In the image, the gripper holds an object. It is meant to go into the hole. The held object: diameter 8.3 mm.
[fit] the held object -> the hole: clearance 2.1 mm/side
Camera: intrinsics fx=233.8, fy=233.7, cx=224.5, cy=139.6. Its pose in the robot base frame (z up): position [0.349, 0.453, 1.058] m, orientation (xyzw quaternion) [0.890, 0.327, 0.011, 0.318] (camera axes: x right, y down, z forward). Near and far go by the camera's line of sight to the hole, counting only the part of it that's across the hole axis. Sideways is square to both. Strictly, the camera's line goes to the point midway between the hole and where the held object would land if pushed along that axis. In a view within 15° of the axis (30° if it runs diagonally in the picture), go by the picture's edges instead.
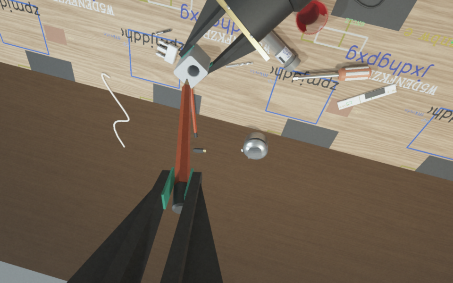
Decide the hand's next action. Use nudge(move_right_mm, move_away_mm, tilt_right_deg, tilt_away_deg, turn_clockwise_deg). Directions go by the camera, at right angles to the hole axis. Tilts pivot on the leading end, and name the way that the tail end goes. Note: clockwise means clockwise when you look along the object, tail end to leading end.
nudge(3.5, 2.1, -7, 6, 0)

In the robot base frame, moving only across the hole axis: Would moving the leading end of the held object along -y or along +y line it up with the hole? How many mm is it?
1 mm -y

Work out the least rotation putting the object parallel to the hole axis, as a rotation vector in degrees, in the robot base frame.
[7, -6, -1]

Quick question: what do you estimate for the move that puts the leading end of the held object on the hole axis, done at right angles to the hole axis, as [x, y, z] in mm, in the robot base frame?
[3.8, -1.3, -0.7]
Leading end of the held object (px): (187, 78)
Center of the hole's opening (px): (193, 71)
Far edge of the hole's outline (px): (191, 76)
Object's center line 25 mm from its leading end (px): (186, 90)
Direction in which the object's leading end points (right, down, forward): [-0.10, -0.63, 0.77]
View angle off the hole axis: 27°
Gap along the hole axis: 24 mm
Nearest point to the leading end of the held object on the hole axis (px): (189, 81)
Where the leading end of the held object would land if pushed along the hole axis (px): (190, 68)
